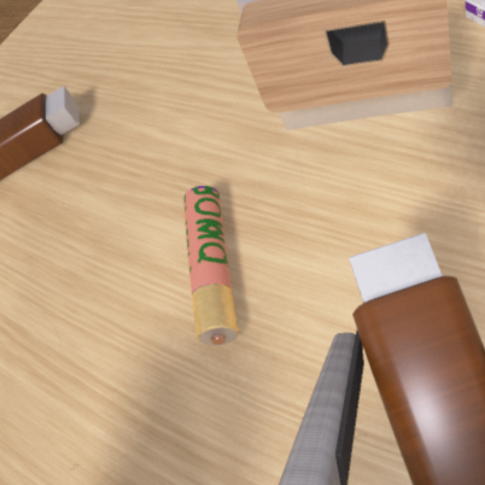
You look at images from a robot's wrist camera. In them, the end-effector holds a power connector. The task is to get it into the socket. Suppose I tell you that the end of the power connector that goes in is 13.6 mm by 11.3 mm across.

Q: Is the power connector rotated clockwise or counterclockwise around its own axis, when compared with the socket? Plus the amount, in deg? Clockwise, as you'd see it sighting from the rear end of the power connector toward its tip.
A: clockwise, 5 deg
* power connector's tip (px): (387, 255)
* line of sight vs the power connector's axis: 71 deg
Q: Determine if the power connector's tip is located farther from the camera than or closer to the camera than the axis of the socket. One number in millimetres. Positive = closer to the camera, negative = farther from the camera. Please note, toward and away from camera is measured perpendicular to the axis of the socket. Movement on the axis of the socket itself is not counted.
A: +0.4
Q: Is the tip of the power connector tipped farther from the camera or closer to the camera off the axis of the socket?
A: closer
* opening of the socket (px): (358, 44)
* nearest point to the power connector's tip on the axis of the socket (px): (367, 258)
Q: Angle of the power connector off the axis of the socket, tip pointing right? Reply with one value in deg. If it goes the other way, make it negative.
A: -15
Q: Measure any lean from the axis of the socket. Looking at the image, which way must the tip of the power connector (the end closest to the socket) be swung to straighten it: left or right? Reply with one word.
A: right
